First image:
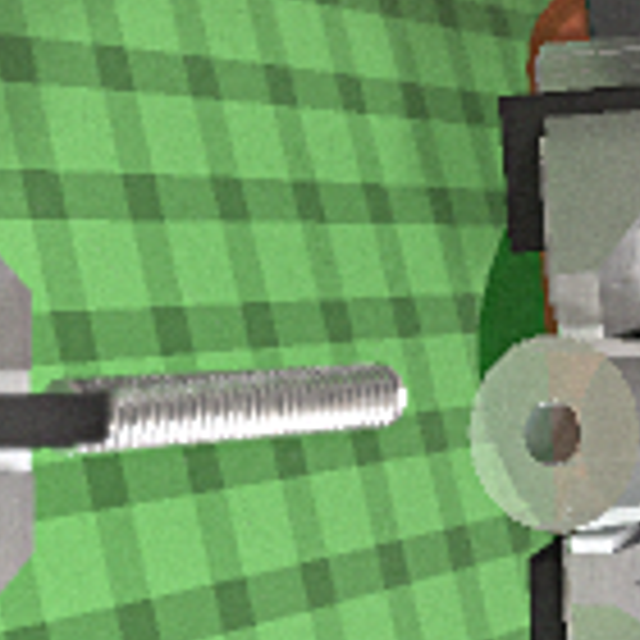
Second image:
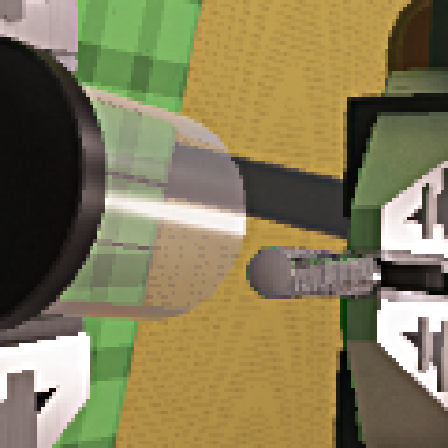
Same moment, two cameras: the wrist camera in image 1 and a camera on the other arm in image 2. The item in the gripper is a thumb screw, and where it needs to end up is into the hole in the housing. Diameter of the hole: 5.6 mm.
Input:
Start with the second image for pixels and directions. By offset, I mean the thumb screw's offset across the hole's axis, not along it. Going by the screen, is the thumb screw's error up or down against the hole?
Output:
The error is down on the screen.
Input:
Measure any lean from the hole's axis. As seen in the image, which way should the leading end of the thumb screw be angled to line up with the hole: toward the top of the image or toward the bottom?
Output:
top
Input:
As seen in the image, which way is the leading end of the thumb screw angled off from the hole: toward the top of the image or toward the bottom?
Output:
bottom
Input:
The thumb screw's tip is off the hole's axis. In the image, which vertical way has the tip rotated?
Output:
Down
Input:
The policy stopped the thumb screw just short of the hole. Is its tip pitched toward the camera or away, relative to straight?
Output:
Its tip is pitched toward the camera.
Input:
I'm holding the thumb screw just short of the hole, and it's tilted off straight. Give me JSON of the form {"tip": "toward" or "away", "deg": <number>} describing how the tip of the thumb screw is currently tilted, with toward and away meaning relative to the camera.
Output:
{"tip": "toward", "deg": 6}
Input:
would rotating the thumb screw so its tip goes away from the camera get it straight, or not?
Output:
yes
